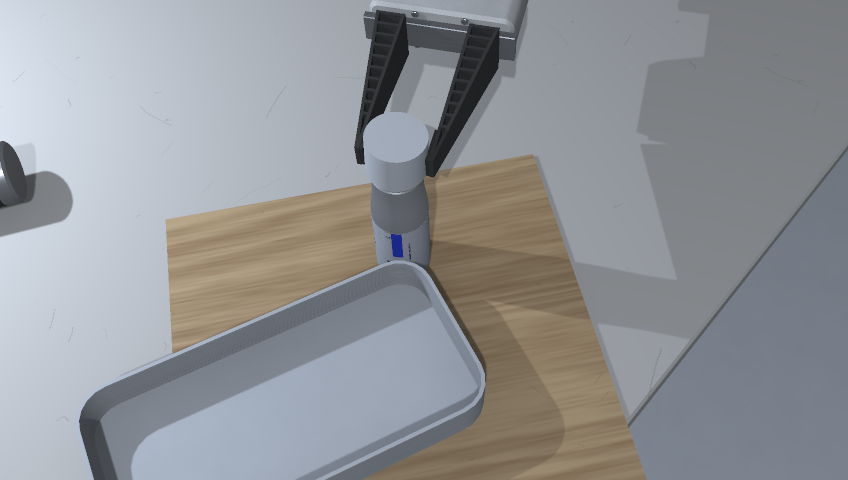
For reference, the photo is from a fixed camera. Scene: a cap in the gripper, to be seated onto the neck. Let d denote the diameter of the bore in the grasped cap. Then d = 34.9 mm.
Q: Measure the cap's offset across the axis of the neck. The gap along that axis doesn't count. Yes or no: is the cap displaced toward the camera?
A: Yes
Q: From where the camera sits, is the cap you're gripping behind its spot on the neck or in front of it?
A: In front
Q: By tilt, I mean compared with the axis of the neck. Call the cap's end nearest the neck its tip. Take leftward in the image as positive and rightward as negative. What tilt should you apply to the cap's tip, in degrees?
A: -2°
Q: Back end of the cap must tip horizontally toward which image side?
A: Left
